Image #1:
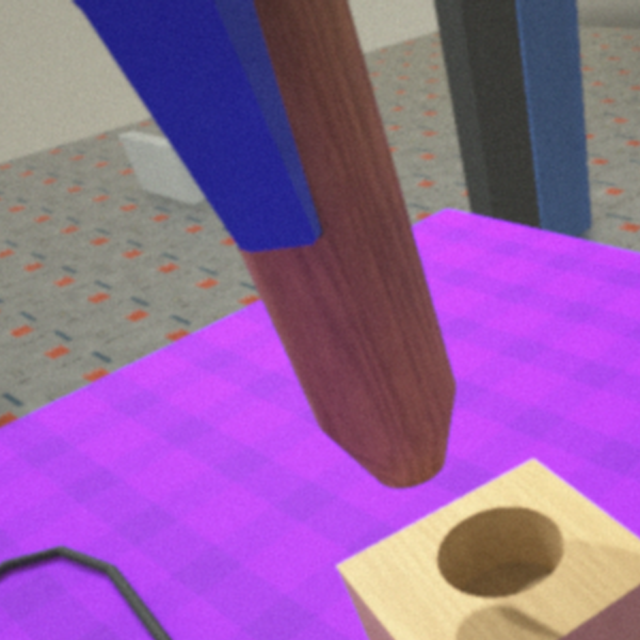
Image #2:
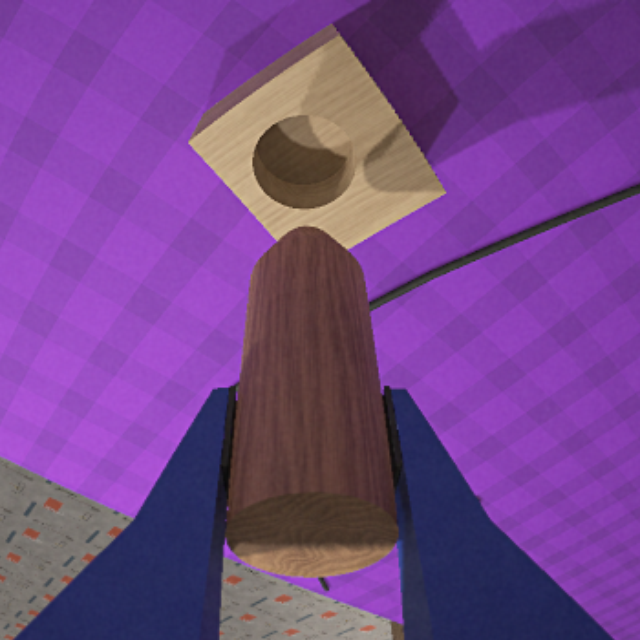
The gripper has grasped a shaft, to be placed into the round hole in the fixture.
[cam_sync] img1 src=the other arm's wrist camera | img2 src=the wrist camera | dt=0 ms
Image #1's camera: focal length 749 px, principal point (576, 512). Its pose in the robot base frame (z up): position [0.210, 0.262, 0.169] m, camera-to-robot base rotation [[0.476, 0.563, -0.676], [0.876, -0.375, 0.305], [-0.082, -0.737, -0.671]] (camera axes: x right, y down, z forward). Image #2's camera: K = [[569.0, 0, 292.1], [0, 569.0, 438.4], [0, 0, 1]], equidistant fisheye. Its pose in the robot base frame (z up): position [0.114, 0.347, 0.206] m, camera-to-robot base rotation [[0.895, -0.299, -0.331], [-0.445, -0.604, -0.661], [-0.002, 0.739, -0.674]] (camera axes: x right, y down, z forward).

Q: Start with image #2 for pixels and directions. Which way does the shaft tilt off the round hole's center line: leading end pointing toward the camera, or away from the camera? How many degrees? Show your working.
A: If it were straight, the shaft would be seen about 29° from end-on
It's seen about 32° from end-on
Its rear end leans 32 - 29 = 3° away from the camera, so its leading end points toward the camera
=> toward, 3 degrees

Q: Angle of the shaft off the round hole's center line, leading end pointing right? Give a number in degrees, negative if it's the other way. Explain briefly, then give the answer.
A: Leading end at (306, 250)
50 mm back along its center line: (309, 390)
If it were straight, that would be at (311, 380)
The difference has a component of 1.9 px left
At about 5.33 px/mm, that's 1.9 / 5.33 = 0.4 mm
Its rear end leans asin(0.4 / 50) = 0° that way
=> 0

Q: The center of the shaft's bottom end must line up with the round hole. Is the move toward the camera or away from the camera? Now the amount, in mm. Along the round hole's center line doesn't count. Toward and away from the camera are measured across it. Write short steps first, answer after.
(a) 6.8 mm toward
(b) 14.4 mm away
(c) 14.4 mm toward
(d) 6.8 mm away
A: Image #2: leading end at (306, 250), round hole at (304, 163)
Image #1: leading end at (410, 466), round hole at (500, 549)
Let g be the gap along the axis, d the offset away from image #2's camera, and s the offset to the right in image #2
s ≈ -0.4 mm
In image #2 it looks 22.4 mm out along the axis: 0.34 g + 0.94 d = 22.4
In image #1 it looks 20.3 mm out along the axis: 0.72 g + 0.09 d - 0.69 s = 20.3
Solving: g = 26.0 mm, d = 14.4 mm
=> c
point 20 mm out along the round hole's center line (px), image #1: (486, 481)
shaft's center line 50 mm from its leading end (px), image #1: (322, 221)
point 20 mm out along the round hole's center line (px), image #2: (305, 190)
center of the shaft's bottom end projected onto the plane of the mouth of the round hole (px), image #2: (305, 208)
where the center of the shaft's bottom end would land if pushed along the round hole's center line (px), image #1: (437, 555)
